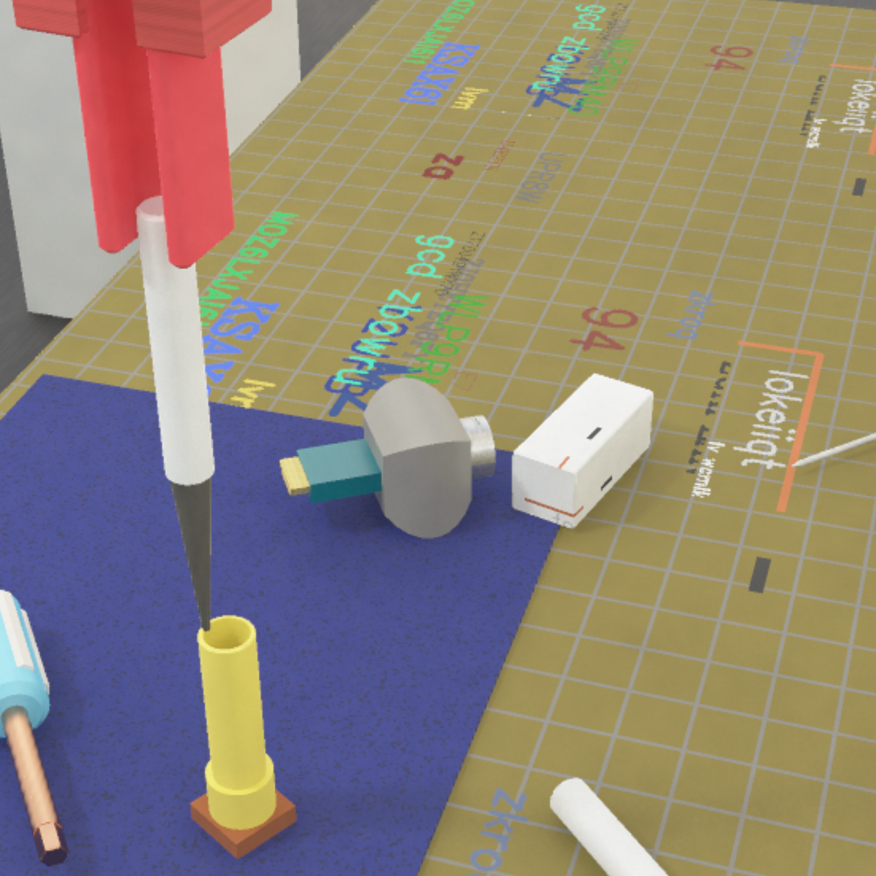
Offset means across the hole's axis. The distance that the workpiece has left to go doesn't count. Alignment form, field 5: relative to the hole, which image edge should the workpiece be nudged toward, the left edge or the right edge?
Right edge
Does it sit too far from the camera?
No.
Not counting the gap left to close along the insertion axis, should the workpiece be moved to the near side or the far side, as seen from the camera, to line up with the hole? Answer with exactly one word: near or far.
far
